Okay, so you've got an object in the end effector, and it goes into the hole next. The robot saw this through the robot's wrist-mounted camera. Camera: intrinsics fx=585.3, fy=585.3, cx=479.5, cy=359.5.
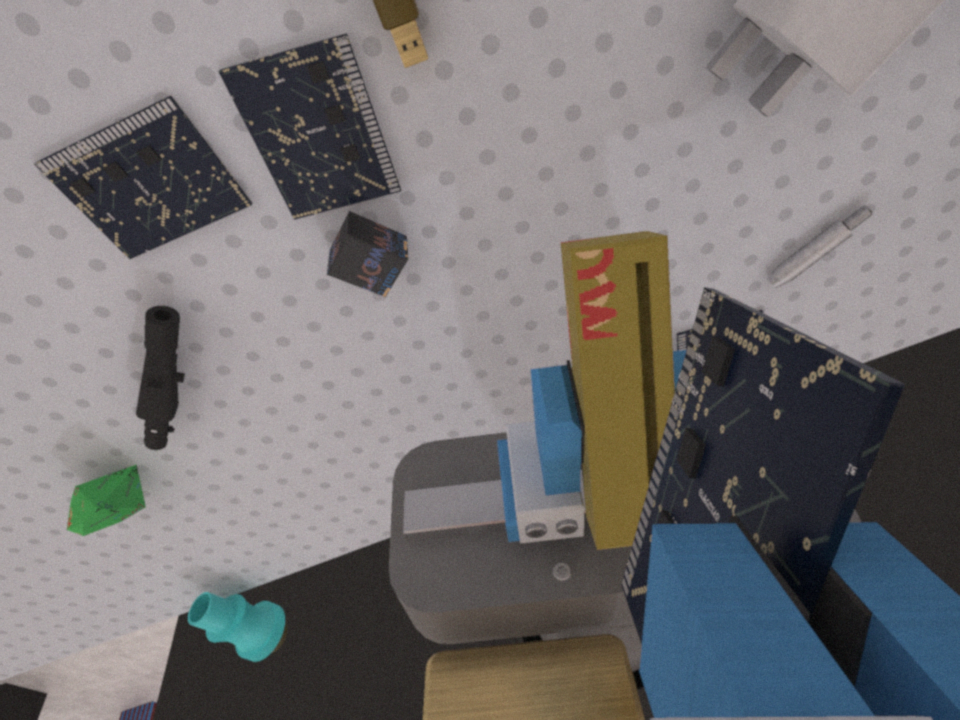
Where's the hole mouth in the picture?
[649, 396]
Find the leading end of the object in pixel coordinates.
[663, 448]
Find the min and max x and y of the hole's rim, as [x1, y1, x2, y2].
[635, 261, 661, 514]
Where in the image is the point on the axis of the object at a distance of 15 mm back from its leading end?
[694, 496]
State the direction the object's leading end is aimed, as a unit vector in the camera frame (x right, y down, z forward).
[0.00, -0.31, 0.95]
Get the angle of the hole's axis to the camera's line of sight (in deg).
25
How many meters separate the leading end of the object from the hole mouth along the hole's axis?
0.0259 m
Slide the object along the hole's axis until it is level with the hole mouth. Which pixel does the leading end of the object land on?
[627, 397]
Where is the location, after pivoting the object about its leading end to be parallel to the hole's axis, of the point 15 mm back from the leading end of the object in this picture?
[694, 493]
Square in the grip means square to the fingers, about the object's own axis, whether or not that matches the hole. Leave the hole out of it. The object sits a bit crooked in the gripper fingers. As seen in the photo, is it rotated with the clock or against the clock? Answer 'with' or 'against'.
with
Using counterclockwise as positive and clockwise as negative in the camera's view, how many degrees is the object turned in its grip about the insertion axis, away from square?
-10°
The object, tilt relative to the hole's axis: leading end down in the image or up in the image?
up
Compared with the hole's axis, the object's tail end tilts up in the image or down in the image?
down
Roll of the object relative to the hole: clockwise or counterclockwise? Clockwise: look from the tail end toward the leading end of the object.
clockwise
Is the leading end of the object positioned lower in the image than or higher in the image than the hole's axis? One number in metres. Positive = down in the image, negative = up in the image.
+0.0002
